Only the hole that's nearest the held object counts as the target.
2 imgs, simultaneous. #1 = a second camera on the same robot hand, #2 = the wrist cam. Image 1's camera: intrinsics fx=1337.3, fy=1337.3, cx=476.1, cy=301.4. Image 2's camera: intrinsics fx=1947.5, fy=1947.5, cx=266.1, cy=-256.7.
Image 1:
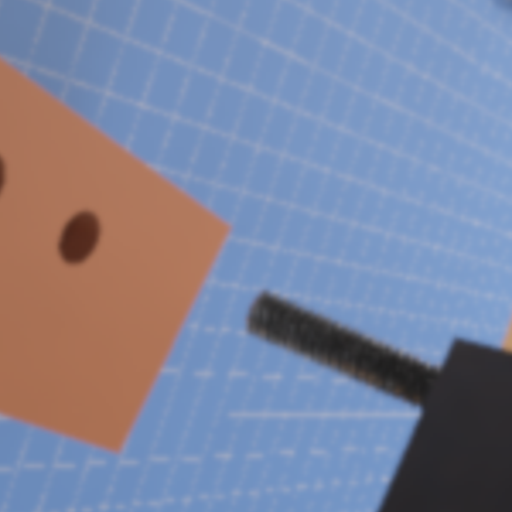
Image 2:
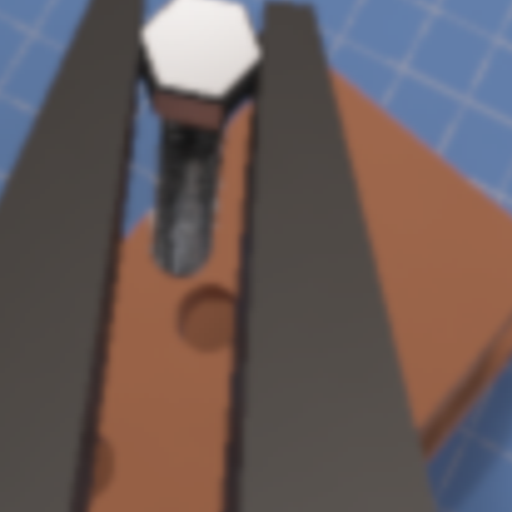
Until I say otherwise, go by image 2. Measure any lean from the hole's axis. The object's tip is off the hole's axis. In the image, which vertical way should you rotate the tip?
Up

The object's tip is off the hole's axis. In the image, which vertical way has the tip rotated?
Down

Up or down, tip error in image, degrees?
Down 9°

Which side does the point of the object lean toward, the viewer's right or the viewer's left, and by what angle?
The viewer's left, 8°

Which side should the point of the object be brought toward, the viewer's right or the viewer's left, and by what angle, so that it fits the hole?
The viewer's right, 8°
